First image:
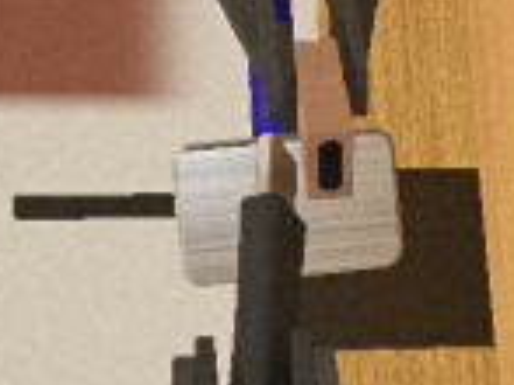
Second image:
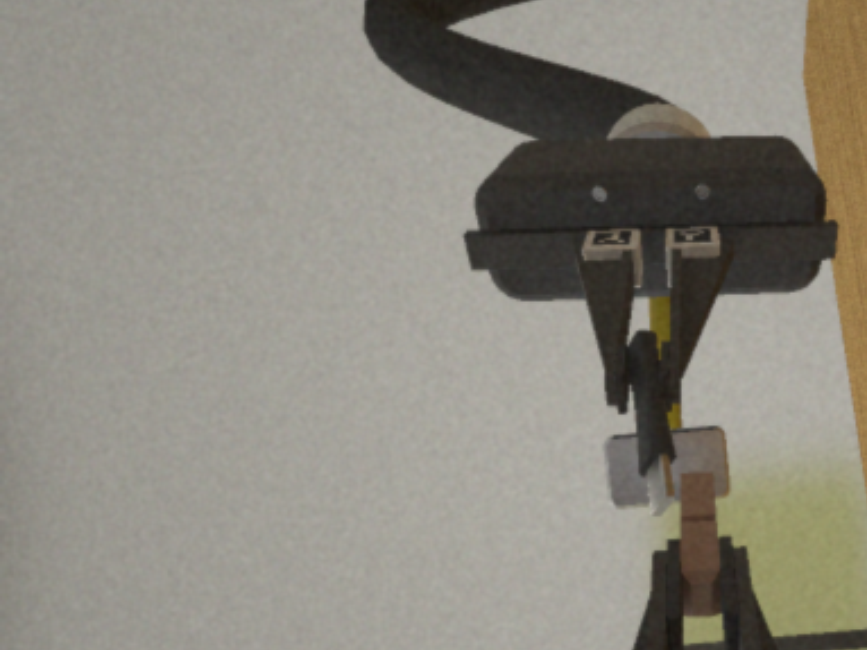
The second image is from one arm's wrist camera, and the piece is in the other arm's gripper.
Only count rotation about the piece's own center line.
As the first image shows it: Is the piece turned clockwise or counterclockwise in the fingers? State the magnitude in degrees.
Counterclockwise, 28°

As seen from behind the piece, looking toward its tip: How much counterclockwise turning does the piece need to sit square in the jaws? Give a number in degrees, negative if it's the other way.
-28

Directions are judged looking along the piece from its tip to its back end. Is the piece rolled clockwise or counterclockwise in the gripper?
Clockwise

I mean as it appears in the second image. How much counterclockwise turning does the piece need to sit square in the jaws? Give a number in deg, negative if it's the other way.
+28
